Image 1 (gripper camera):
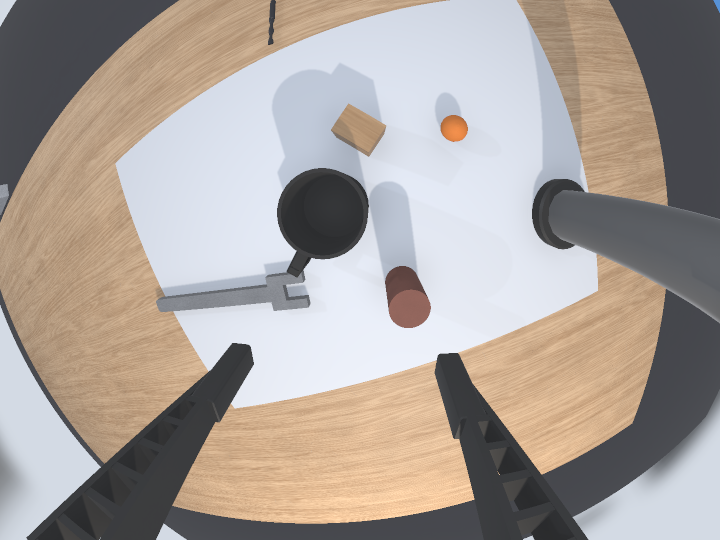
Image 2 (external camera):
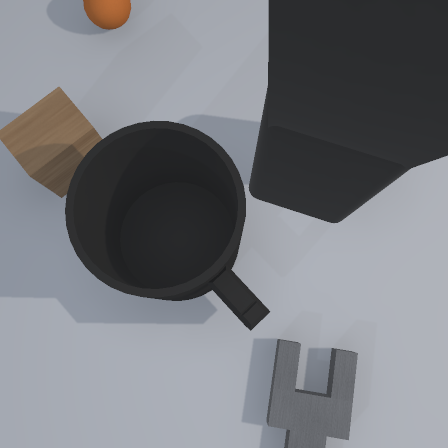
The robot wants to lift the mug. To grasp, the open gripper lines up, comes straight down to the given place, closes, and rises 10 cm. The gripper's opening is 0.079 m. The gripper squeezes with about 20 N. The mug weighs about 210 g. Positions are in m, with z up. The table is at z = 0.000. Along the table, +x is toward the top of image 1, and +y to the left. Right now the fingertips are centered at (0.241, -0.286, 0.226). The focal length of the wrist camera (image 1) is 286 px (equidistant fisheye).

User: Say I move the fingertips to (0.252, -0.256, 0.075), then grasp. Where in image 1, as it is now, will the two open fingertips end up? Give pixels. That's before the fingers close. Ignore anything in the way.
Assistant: (282, 250) and (368, 252)

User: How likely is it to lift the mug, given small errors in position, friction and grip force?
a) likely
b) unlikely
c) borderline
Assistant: c
